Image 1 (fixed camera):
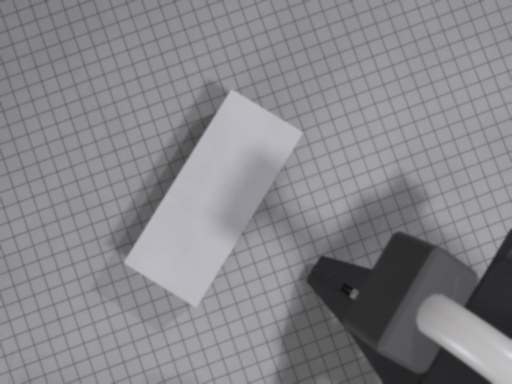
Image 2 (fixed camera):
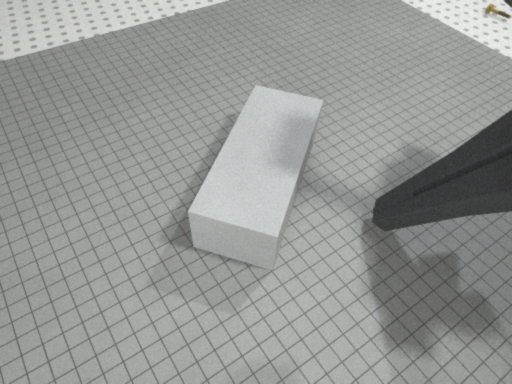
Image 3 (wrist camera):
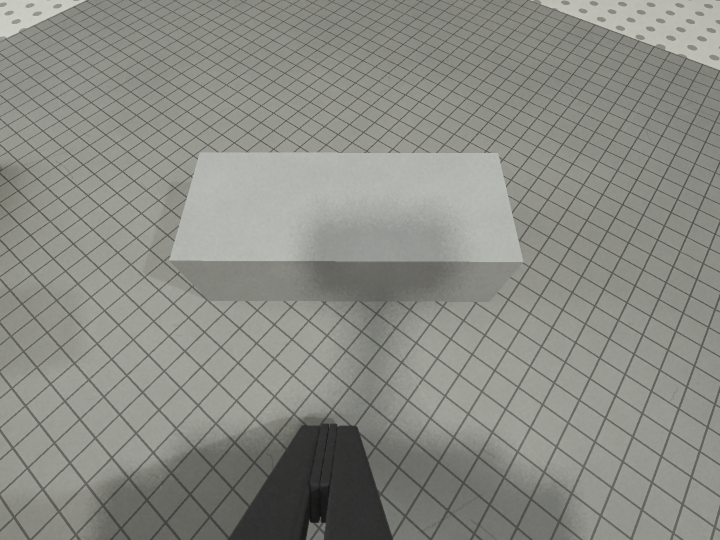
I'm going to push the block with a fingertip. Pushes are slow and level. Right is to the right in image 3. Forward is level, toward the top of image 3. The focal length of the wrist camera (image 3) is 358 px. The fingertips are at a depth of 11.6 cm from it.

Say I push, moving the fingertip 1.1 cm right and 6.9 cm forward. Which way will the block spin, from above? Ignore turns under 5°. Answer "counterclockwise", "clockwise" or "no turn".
counterclockwise

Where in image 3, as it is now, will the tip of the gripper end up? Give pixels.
(362, 253)
